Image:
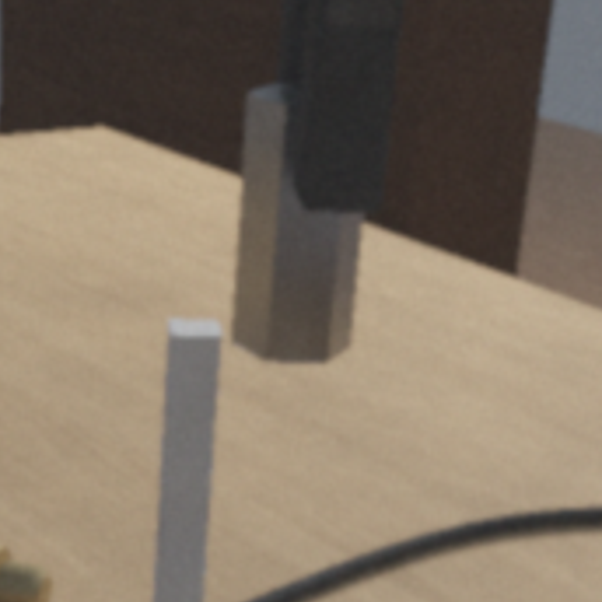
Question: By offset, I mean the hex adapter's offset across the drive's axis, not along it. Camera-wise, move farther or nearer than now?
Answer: Farther
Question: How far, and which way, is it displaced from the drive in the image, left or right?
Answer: 11.7 mm right
